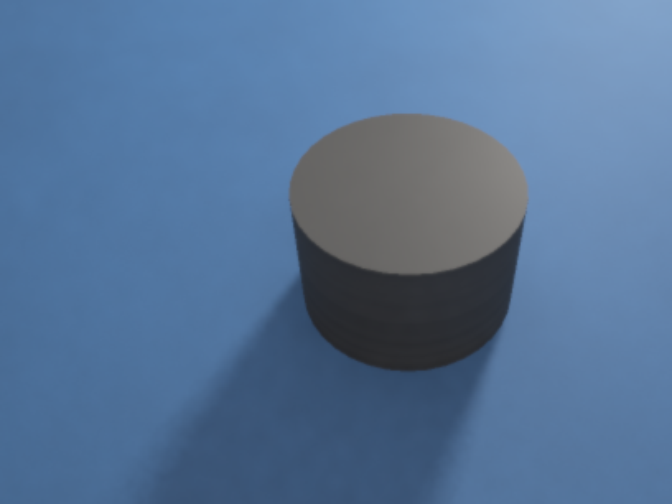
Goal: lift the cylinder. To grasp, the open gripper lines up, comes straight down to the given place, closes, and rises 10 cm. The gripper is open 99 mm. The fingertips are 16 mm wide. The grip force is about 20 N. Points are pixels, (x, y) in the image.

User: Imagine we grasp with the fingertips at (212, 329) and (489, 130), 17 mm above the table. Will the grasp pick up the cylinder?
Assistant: Yes.
